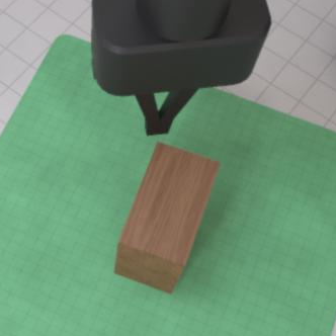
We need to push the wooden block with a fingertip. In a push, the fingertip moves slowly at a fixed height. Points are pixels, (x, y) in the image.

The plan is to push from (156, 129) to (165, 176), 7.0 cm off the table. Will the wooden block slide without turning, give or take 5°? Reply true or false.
true
